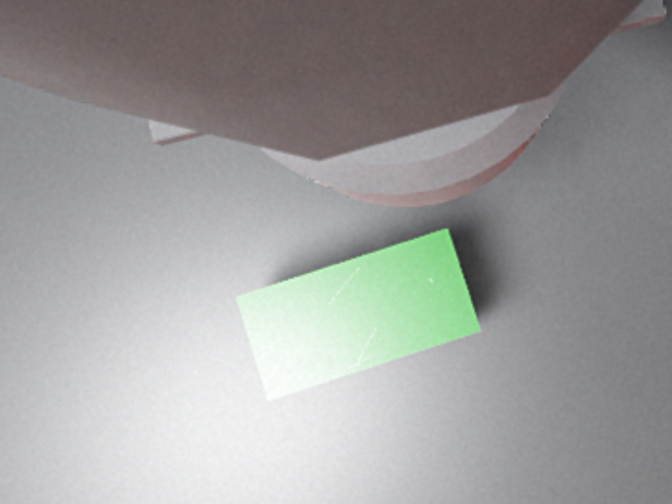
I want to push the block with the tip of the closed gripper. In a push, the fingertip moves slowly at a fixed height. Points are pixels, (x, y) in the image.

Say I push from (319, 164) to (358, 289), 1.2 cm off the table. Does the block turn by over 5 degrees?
No
